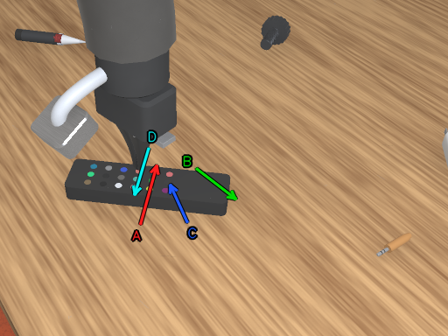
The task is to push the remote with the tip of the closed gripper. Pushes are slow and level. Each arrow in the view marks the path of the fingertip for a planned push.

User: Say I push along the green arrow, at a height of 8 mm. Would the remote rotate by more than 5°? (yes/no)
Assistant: yes
